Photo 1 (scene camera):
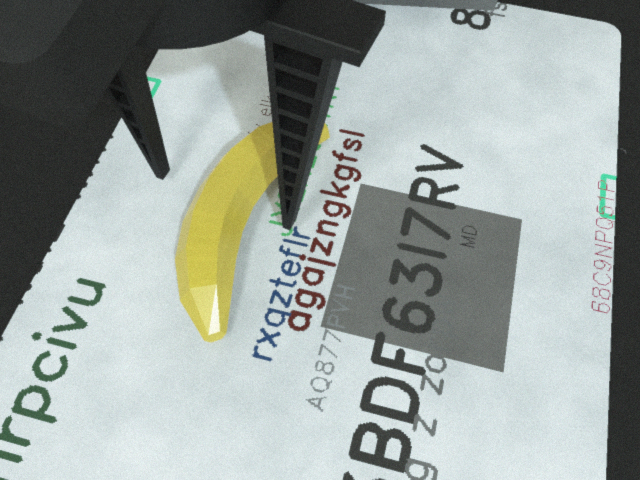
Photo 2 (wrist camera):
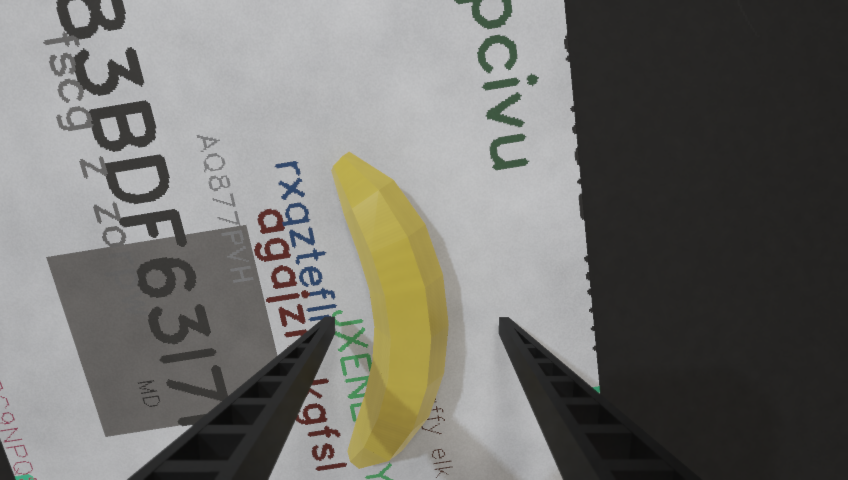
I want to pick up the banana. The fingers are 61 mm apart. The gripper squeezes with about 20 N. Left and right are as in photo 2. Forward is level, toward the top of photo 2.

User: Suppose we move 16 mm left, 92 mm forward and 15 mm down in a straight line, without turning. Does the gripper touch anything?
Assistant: Yes
